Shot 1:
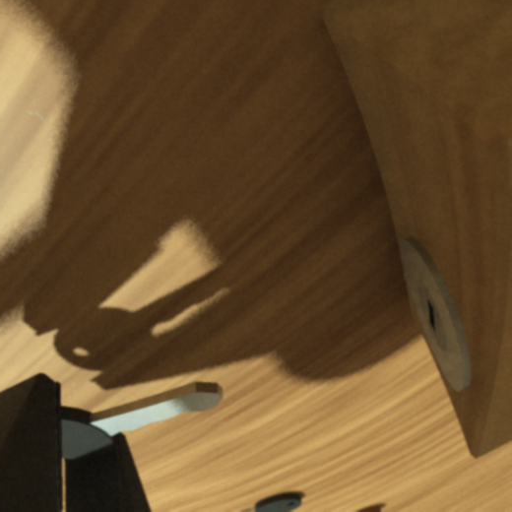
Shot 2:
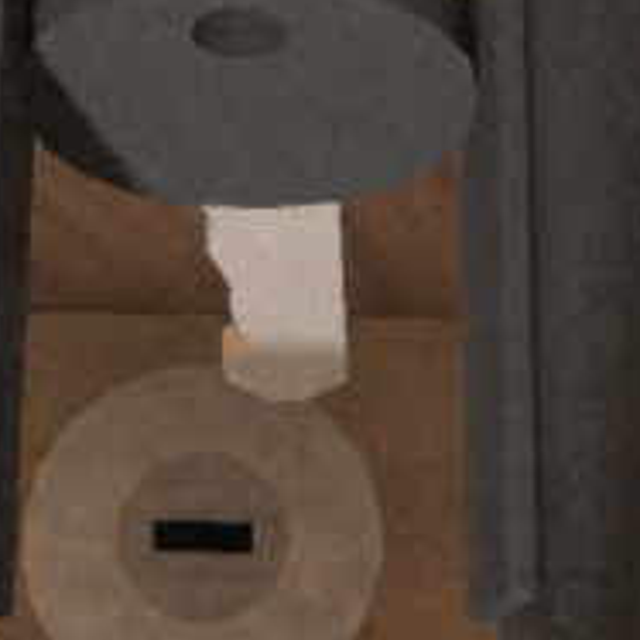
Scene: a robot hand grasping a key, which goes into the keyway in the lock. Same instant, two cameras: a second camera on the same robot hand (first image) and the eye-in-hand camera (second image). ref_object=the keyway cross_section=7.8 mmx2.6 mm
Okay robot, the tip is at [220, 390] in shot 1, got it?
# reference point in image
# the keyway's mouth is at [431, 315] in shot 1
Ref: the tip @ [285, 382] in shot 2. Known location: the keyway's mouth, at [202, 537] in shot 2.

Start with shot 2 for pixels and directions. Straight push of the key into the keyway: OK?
No. Tilt the key's back end 4° right and 4° down in the image, pivoting on its tip. Move the key 5.5 mm left and 0.5 mm up in the image. Then guide it straight in.
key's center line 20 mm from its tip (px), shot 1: [128, 418]
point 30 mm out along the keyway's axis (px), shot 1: [281, 382]
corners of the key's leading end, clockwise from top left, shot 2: [266, 365], [304, 365], [303, 400], [266, 400]
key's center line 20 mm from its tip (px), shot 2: [268, 236]
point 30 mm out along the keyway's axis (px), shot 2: [196, 424]
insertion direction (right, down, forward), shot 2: [-0.02, 0.40, 0.92]
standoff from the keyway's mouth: 40.2 mm
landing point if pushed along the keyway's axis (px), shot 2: [273, 543]
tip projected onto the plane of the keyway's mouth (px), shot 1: [431, 299]

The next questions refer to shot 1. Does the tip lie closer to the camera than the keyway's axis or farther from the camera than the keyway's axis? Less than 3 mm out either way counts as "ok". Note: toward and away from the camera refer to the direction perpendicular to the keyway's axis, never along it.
closer
